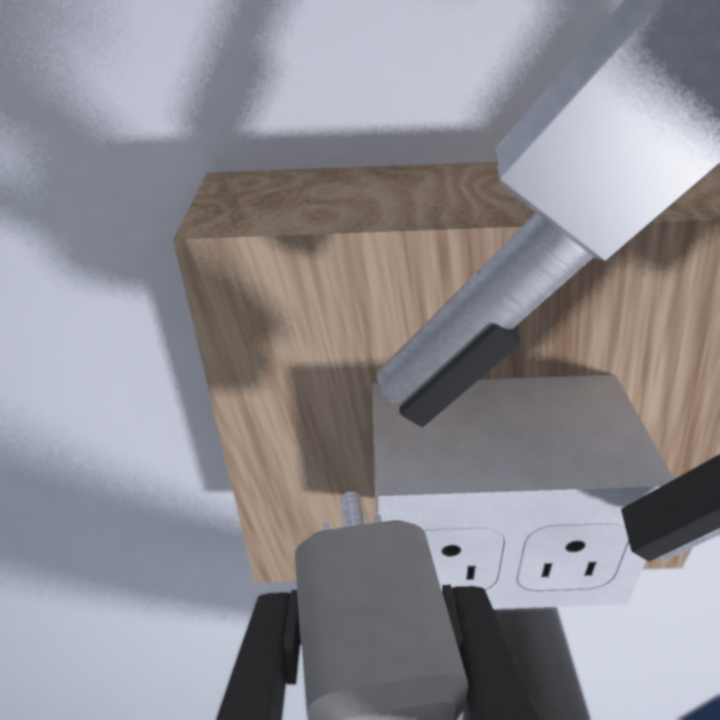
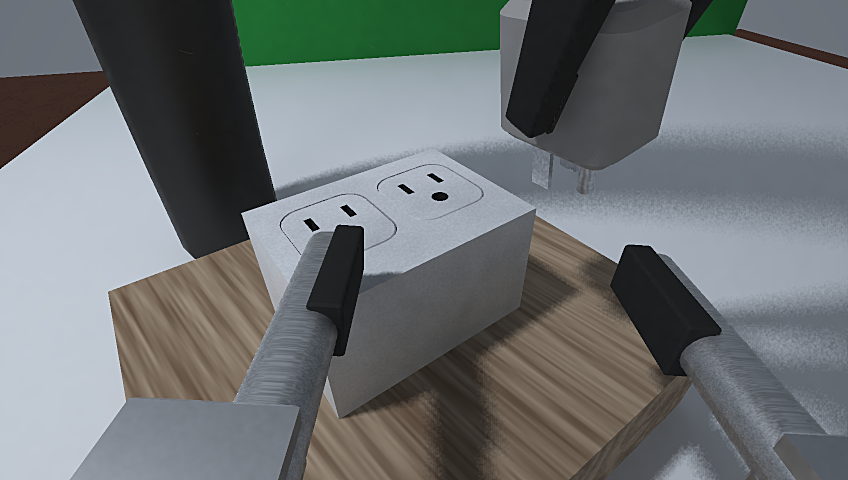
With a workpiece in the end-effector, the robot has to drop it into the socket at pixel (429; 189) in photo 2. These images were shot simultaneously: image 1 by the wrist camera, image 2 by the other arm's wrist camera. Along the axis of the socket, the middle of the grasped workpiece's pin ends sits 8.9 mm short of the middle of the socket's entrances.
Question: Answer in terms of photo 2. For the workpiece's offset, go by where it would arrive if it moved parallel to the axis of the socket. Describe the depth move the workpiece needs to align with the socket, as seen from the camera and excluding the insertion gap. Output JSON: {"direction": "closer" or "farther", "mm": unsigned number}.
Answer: {"direction": "farther", "mm": 4.9}
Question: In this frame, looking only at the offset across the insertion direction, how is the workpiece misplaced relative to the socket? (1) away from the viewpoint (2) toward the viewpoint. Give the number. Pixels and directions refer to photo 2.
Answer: 2
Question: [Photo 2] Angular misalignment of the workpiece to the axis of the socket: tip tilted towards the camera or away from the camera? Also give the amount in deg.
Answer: 5° away
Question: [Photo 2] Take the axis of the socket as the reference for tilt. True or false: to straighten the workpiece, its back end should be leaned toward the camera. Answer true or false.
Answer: false
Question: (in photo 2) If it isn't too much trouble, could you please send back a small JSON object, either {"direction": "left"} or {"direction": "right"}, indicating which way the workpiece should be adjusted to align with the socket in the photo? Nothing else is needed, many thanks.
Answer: {"direction": "left"}
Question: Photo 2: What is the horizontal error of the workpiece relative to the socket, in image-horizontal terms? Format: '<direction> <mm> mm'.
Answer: right 44.0 mm
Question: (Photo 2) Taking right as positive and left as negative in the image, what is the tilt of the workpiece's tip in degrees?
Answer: 6°
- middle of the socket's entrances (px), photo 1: (450, 563)
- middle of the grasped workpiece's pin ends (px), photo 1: (351, 512)
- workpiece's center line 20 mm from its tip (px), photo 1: (363, 587)
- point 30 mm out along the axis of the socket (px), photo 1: (466, 668)
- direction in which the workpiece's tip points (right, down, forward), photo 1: [-0.15, -0.61, 0.78]
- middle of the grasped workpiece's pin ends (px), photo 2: (568, 183)
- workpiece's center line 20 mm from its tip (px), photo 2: (575, 122)
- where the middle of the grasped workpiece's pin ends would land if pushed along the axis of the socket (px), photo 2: (563, 207)
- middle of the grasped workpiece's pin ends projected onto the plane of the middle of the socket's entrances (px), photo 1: (350, 484)
